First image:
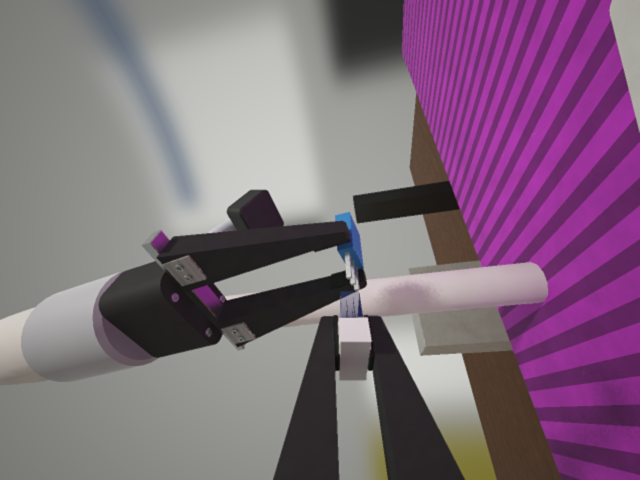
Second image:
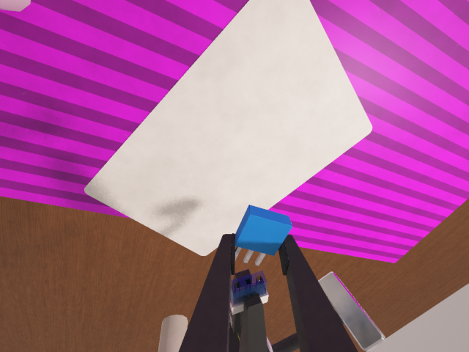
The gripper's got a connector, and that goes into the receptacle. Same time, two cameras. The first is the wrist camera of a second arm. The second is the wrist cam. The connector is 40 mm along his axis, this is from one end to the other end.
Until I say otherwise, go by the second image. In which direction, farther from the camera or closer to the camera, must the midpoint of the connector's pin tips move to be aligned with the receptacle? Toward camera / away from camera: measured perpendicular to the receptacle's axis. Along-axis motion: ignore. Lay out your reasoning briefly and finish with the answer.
The second image: leading end at [245, 261], receptacle at [248, 281]
The first image: leading end at [353, 284], receptacle at [349, 309]
Let g be the gap along the axis, d the offset away from the second image's camera, and s the offset to the right in the second image
s ≈ -2.4 mm
In the second image it looks 11.4 mm out along the axis: 0.47 g + 0.88 d + 0.01 s = 11.4
In the first image it looks 13.1 mm out along the axis: 0.76 g + 0.19 d + 0.62 s = 13.1
Solving: g = 18.4 mm, d = 3.2 mm
So: Closer
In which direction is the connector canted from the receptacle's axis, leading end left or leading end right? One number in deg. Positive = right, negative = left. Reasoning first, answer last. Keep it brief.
Leading end at [245, 261]
30 mm back along its center line: [263, 228]
If it were straight, that would be at [246, 229]
The difference has a component of 17.5 px right
At about 1.76 px/mm, that's 17.5 / 1.76 = 9.9 mm
Its tail end leans asin(9.9 / 30) = 19° that way, so its leading end points left
So: -19
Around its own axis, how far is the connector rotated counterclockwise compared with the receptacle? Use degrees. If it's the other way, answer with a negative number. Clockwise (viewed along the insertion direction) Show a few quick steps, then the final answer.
Across its leading end, its midline runs from [231, 257] to [258, 264]
Matched to the receptacle, that would run from [232, 262] to [257, 260]
So it's rolled about 19° clockwise
So: -19
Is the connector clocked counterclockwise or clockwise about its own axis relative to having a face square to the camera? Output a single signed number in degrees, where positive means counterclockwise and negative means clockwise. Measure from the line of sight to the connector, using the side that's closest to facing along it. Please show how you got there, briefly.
Across its leading end, its midline runs from [231, 257] to [258, 264]
Square to the camera, that would run from [233, 253] to [257, 269]
So it's rolled about 26° counterclockwise
So: 26
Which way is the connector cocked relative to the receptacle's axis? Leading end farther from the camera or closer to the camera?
Closer
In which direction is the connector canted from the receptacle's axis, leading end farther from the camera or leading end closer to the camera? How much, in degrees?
Closer, 7°
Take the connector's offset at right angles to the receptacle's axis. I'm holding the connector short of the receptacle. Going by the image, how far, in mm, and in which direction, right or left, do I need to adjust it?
2.4 mm, right
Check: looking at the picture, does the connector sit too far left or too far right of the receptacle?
Too far left
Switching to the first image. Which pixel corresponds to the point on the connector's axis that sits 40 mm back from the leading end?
[347, 225]
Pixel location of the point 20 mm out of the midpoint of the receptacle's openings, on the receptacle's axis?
[346, 280]
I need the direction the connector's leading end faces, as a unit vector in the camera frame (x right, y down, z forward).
[0.02, 0.82, -0.57]
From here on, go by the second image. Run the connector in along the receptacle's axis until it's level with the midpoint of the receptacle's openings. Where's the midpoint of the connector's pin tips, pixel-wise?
[244, 276]
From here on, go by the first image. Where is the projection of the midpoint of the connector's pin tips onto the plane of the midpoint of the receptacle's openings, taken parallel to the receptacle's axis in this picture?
[356, 311]
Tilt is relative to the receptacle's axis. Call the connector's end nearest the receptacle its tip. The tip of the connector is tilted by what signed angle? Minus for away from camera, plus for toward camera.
-21°
